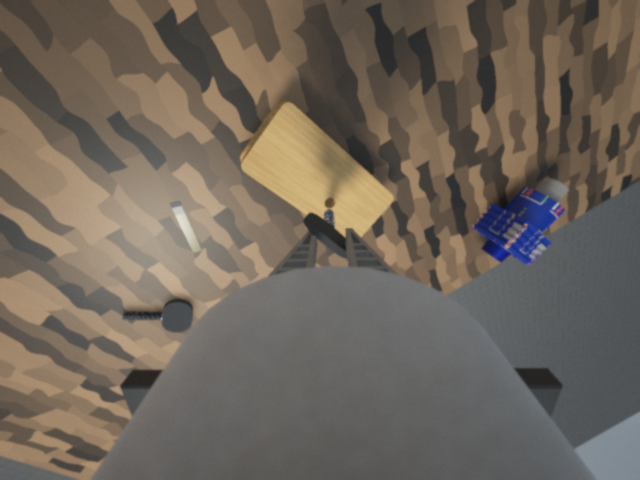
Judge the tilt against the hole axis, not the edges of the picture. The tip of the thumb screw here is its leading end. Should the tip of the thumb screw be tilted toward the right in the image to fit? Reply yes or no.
no

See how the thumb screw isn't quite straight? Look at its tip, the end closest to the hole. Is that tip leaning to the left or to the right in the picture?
Right

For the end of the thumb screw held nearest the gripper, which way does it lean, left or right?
left

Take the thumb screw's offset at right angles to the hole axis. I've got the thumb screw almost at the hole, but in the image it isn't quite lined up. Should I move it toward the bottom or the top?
top

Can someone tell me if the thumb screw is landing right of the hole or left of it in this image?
It's landing left of it.

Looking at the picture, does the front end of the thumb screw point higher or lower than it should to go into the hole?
lower

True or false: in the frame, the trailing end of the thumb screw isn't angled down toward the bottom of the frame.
True
